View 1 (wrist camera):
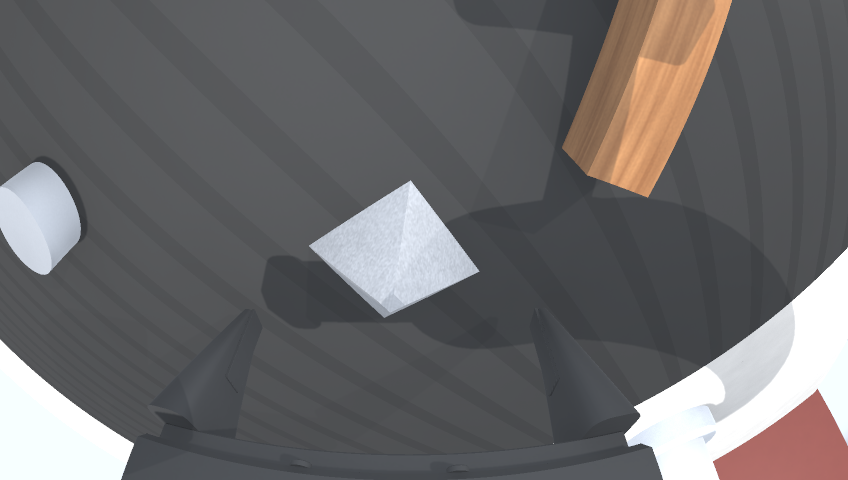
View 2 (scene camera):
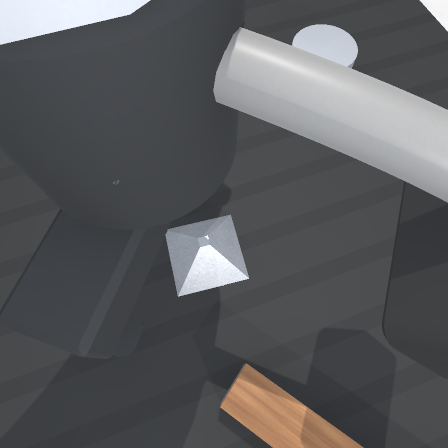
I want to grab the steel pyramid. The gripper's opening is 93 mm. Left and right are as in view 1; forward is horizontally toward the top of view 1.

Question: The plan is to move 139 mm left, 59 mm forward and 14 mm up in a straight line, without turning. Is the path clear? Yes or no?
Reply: No
